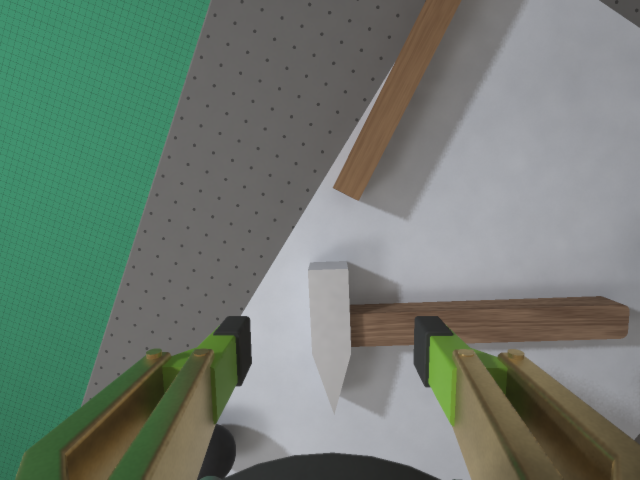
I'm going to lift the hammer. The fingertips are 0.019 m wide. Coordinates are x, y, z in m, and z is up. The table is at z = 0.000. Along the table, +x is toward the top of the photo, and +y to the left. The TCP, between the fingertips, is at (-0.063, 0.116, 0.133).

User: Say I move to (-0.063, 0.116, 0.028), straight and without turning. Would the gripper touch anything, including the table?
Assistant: No

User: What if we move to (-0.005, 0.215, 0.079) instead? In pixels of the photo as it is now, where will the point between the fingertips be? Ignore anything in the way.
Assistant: (154, 197)

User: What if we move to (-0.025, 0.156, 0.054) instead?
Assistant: (268, 229)

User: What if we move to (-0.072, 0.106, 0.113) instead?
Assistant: (351, 340)

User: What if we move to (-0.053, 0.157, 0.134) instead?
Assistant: (231, 316)
